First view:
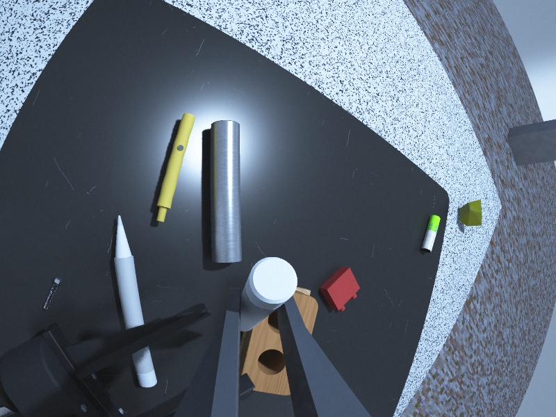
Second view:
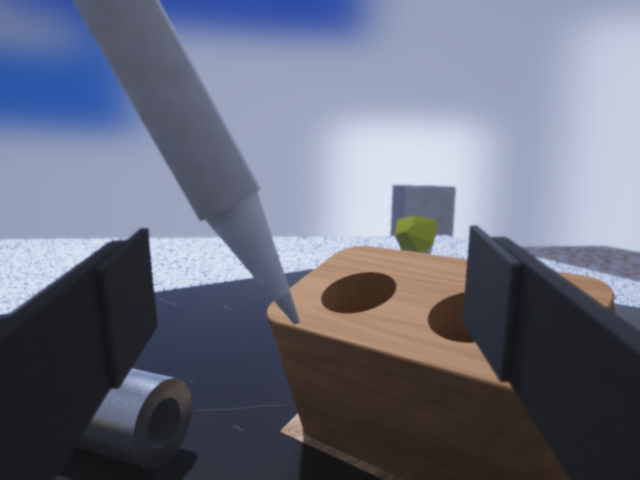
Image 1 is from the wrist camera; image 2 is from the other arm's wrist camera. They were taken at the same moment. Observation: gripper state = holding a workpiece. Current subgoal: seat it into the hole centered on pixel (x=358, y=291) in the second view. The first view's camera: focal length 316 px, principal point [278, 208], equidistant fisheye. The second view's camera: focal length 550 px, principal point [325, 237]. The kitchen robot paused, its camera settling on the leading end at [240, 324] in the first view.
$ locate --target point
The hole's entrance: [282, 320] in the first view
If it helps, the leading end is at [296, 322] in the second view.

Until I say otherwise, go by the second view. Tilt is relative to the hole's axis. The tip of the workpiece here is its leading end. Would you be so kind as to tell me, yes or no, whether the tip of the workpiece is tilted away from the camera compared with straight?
No

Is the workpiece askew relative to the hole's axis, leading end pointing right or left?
Right

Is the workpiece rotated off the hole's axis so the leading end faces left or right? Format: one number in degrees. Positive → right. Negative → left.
13

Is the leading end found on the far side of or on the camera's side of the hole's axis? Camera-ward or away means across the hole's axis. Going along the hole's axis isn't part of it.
Camera's side

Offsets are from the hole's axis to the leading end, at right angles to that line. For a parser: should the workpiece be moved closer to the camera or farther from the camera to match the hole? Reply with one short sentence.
It should be moved farther from the camera.

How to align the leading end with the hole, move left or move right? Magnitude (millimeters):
Right, 16.5 mm

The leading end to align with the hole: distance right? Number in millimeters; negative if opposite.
16.5

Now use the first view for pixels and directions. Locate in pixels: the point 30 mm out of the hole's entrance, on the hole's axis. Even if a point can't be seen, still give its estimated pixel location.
[289, 329]

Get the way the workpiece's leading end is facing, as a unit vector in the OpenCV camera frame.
[-0.19, 0.45, 0.87]

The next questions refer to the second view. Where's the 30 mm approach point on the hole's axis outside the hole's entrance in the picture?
[334, 190]

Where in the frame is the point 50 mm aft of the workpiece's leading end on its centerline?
[182, 118]

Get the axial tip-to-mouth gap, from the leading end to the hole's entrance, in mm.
11.5 mm

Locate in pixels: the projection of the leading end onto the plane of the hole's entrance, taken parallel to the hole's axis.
[309, 364]

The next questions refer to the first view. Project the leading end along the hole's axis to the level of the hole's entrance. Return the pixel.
[239, 321]

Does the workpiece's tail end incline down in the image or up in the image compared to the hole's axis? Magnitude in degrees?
Up, 18°

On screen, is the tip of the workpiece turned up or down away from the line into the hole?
down

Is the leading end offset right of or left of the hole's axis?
Left

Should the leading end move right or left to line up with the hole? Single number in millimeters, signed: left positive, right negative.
-31.1
